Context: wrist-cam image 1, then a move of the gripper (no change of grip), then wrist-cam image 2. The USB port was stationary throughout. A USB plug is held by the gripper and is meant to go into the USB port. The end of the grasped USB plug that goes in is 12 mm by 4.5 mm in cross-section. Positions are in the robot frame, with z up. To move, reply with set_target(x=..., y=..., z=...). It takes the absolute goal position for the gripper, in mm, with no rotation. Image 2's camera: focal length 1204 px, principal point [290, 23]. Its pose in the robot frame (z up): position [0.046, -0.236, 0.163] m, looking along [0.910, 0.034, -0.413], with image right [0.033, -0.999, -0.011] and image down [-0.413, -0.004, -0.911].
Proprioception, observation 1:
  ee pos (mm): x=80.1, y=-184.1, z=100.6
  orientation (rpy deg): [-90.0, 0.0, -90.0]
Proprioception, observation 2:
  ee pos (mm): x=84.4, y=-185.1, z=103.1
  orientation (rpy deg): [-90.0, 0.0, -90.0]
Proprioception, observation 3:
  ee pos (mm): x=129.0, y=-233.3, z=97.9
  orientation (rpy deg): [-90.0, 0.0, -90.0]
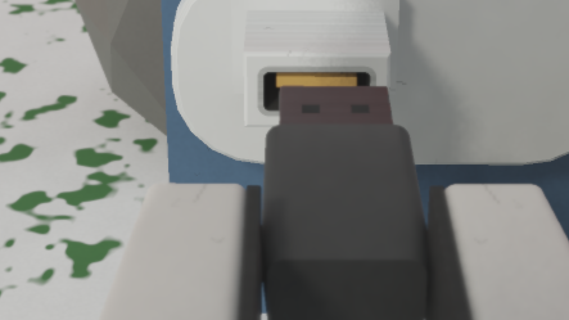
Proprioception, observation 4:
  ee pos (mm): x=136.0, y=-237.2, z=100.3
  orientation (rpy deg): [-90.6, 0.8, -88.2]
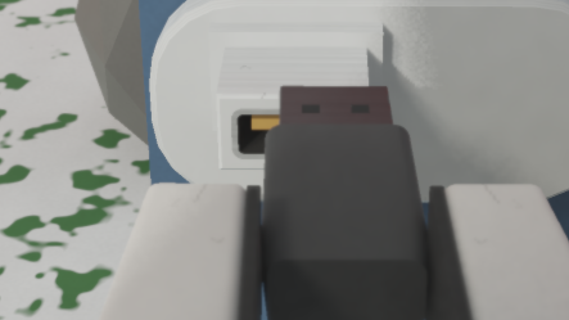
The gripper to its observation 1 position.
set_target(x=80.1, y=-184.1, z=100.6)
